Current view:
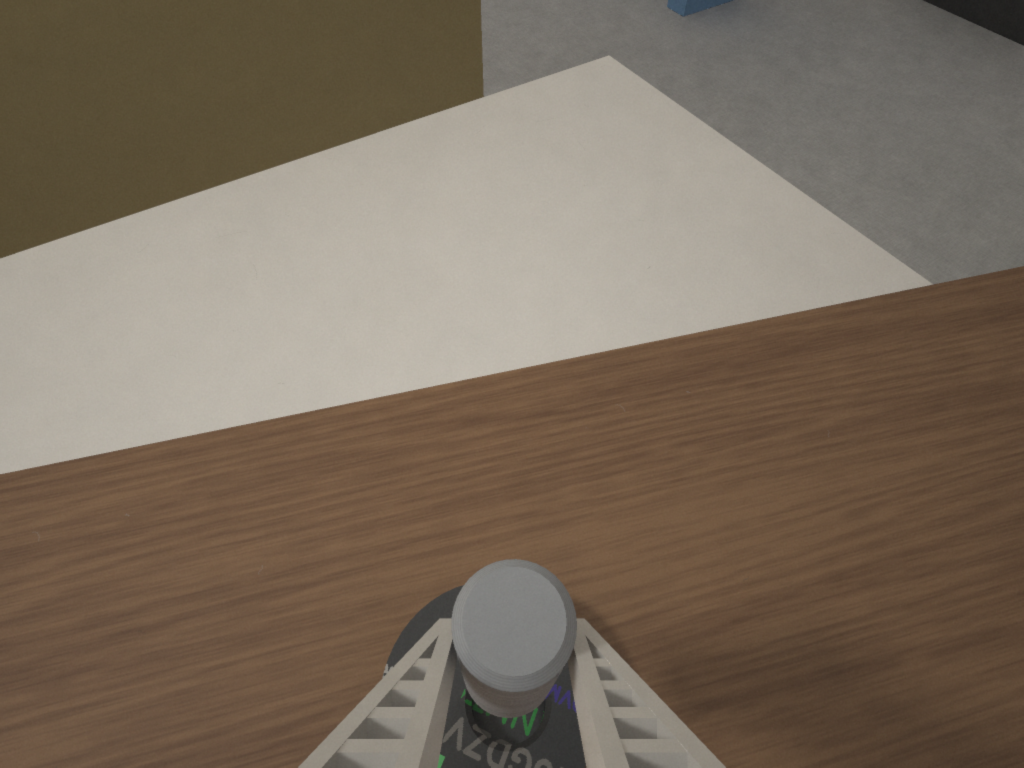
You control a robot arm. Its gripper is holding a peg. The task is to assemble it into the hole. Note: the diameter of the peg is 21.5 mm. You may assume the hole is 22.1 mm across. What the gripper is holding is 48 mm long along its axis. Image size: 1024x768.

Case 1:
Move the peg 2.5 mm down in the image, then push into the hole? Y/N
Yes. It's already straight, so go ahead.
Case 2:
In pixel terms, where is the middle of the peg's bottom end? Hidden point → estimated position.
(508, 666)
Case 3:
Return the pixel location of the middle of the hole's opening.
(508, 700)
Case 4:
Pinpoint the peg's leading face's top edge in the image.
(508, 627)
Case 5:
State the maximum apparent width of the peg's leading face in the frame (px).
82 px
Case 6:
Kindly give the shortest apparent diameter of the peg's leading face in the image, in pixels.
74 px
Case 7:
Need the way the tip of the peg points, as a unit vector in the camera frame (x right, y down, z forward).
[-0.03, 0.57, 0.82]
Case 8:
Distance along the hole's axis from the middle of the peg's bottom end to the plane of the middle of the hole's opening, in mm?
Can't tell exactly from nearly end-on: probably 35 to 56 mm. A side view would settle it.
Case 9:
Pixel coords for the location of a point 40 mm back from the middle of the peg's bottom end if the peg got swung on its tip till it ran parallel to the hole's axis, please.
(509, 628)
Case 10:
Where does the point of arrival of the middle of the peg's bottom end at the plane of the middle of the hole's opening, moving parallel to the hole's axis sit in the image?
(507, 691)
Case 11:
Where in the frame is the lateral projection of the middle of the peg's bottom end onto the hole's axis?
(509, 677)
